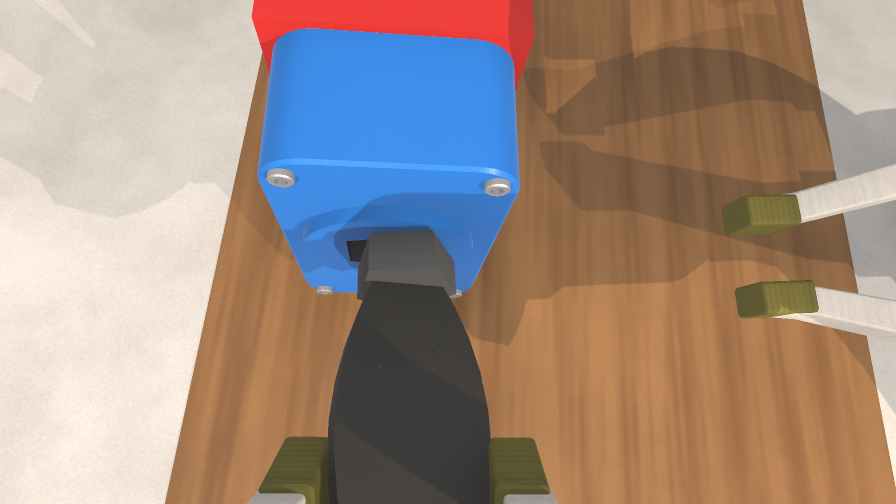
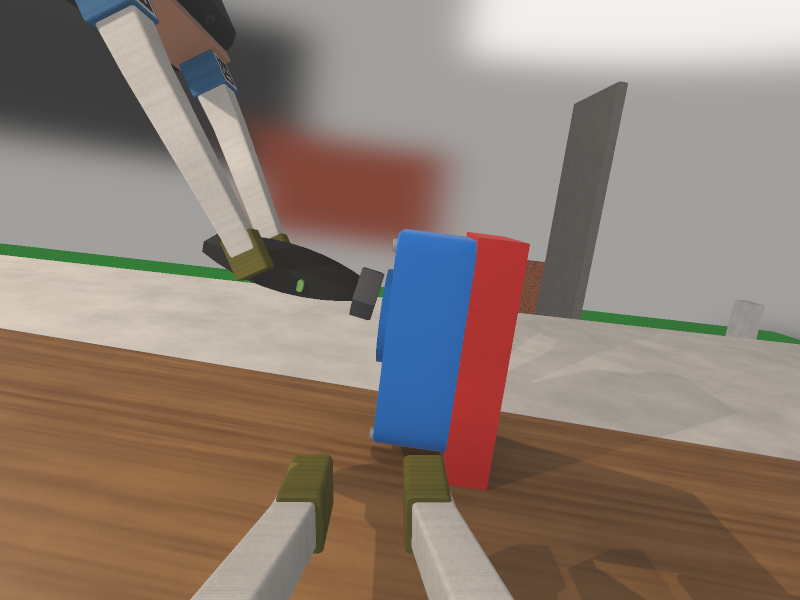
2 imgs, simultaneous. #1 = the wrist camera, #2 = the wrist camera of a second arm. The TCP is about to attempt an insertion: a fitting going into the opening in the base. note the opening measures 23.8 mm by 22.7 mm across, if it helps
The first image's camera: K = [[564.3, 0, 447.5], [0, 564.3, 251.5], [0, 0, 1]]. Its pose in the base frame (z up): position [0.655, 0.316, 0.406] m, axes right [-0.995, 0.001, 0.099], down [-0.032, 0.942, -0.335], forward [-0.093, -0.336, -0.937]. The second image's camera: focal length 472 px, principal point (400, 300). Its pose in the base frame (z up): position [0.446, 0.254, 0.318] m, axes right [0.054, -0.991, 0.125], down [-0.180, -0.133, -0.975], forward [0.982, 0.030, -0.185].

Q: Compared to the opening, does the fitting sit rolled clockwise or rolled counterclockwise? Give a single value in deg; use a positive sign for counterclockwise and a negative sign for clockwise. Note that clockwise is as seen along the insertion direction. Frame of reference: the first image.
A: -12
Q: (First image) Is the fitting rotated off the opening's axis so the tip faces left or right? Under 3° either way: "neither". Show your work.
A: Tip at (404, 252)
50 mm back along its center line: (409, 477)
If it were straight, that would be at (398, 480)
The difference has a component of 9.6 px right
At about 5.02 px/mm, that's 9.6 / 5.02 = 1.9 mm
Its rear end leans asin(1.9 / 50) = 2° that way, so its tip points left
=> neither
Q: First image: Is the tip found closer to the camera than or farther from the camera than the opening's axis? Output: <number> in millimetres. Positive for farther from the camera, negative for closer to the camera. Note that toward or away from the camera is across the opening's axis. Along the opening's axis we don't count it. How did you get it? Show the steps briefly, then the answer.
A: The first image: tip at (404, 252), opening at (388, 252)
The second image: tip at (378, 295), opening at (383, 315)
Let g be the gap along the axis, d the offset away from the first image's camera, and s the offset to the right in the first image
s ≈ 3.9 mm
In the first image it looks -0.3 mm out along the axis: 0.94 g + 0.33 d = -0.3
In the second image it looks -8.4 mm across the axis (down is positive): 0.98 d + 0.22 s = -8.4
Solving: g = 3.0 mm, d = -9.4 mm
=> -9.4
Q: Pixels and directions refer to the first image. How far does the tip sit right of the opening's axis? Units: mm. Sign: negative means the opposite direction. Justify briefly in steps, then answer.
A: Tip at (404, 252), opening at (388, 252)
Gap along the axis ≈ 3.1 mm
Pushed straight in, it lands at (405, 240)
Its miss has a component of 15.9 px right
Scale that way ≈ 4.08 px/mm
Offset = 15.9 / 4.08 = 3.9 mm
=> 3.9
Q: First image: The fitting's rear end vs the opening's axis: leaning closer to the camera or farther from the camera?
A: Closer
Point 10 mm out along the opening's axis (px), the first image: (387, 290)
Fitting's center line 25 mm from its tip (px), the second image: (324, 278)
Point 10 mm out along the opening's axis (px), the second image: (361, 312)
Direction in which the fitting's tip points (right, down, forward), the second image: [0.95, 0.30, 0.04]
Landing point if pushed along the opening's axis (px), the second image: (384, 296)
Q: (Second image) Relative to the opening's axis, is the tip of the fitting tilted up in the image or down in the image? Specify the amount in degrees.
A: 10° down
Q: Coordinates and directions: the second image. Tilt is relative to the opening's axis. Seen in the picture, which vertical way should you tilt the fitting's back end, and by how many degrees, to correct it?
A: Down, 10°
